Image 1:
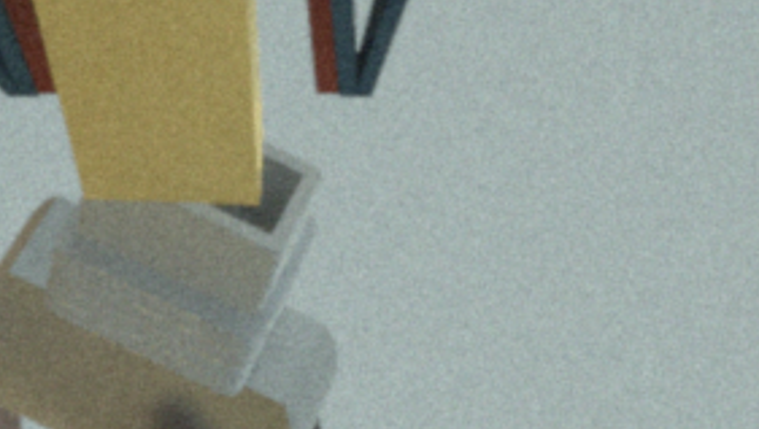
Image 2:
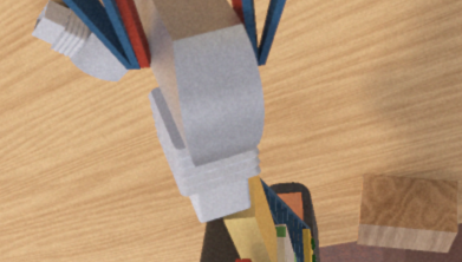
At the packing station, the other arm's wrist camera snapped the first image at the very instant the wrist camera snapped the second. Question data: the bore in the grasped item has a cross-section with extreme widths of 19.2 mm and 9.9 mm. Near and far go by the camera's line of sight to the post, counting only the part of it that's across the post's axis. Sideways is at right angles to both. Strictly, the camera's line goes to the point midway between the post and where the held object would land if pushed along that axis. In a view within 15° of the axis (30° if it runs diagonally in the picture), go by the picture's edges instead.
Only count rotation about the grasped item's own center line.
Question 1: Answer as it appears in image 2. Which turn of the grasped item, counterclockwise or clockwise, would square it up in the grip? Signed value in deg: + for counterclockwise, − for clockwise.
-22
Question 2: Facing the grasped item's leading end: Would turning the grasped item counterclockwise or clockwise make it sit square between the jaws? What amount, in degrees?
22° counterclockwise
